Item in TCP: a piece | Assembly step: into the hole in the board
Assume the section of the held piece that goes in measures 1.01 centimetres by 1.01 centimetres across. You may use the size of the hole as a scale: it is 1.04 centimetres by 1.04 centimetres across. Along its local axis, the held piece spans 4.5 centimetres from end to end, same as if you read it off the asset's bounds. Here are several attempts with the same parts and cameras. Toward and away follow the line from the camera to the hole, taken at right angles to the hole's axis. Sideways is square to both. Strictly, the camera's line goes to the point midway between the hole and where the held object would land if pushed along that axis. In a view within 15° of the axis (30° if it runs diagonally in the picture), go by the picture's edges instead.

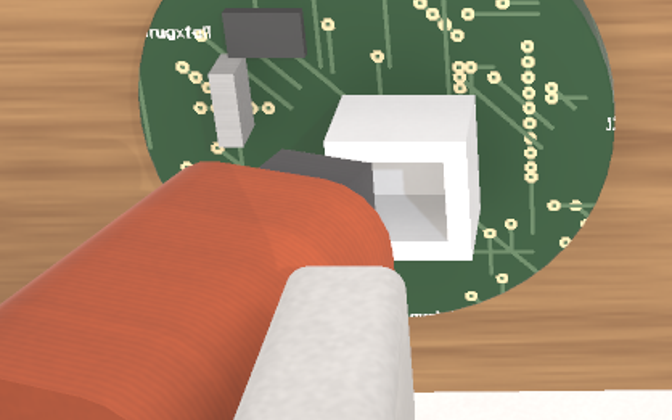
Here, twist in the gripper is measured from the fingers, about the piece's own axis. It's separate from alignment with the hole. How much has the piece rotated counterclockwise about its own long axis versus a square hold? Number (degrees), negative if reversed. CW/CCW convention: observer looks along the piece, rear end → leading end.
0

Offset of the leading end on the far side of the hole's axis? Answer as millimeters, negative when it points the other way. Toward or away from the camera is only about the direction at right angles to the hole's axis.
-6.1
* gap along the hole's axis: 12.5 mm

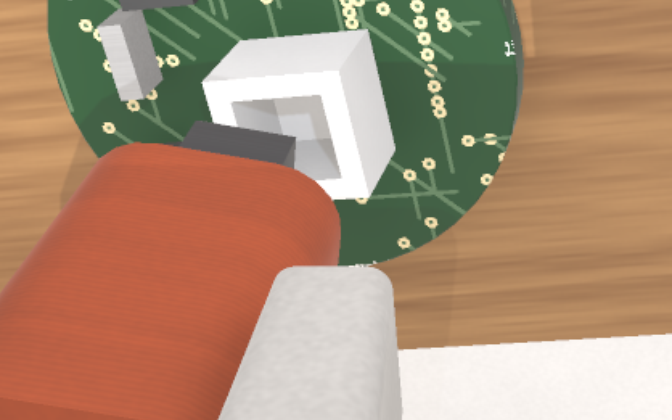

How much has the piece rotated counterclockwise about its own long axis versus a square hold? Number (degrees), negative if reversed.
-10

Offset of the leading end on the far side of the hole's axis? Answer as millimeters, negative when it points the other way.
-2.0
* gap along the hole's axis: 11.3 mm

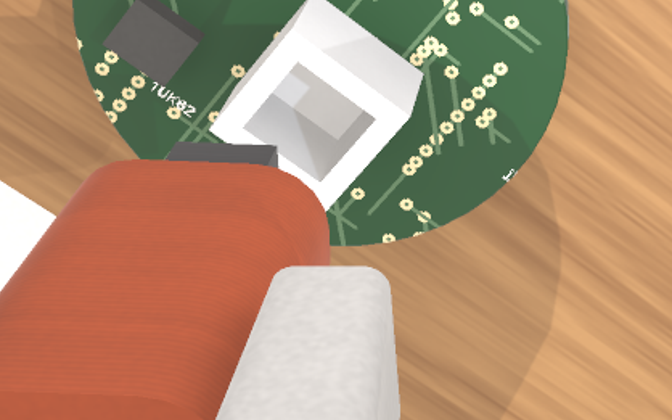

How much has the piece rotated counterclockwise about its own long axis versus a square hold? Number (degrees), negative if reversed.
-3

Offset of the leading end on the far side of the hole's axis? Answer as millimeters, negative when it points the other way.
+4.8
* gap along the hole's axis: 10.0 mm

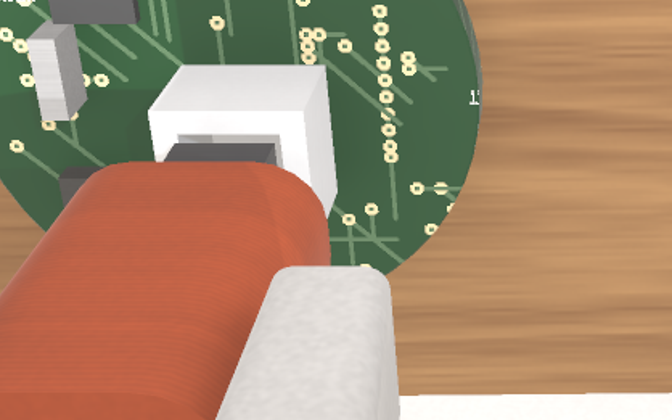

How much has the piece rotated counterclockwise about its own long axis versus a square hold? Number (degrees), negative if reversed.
0

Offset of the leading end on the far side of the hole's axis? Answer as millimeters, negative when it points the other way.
0.0
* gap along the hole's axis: 1.1 mm

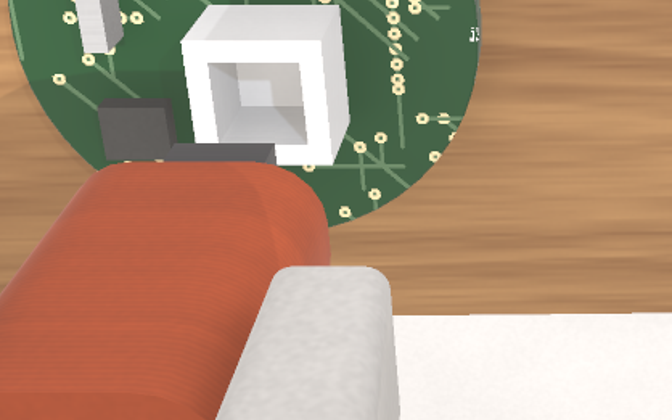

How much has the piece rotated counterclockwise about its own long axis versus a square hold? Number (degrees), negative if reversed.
0
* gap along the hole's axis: 17.9 mm

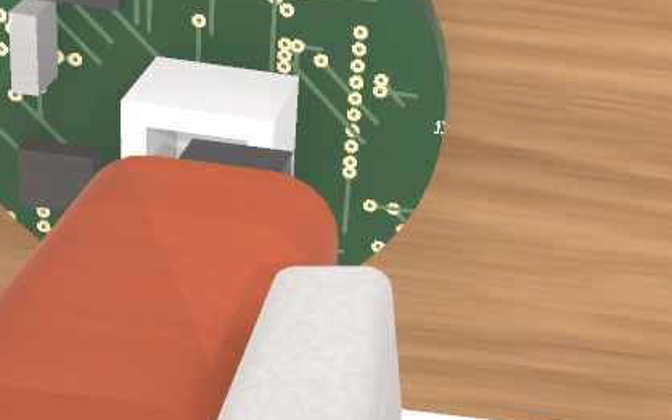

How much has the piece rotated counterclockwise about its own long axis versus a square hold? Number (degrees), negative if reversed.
-8

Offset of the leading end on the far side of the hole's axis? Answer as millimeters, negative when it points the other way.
-3.9
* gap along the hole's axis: 3.4 mm

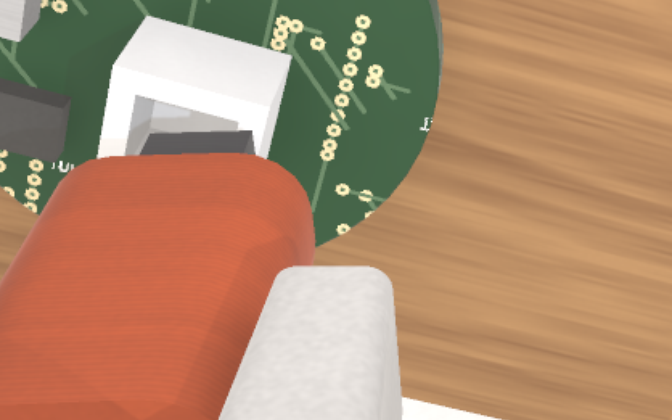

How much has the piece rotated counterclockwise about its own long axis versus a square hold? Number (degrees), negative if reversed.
0
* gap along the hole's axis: 1.8 mm

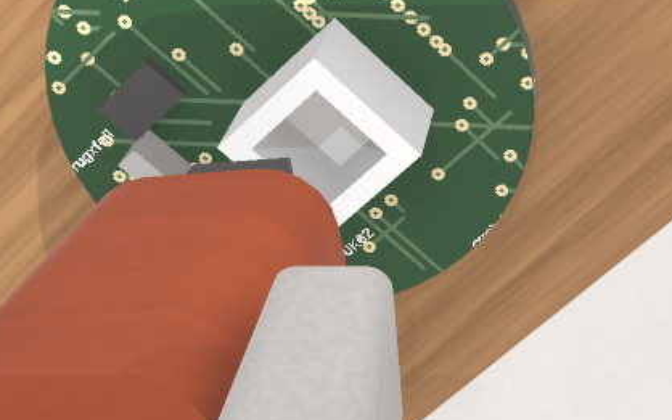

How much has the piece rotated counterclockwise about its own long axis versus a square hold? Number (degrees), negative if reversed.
+6

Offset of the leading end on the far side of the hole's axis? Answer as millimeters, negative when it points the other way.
+3.6
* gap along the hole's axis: 8.9 mm
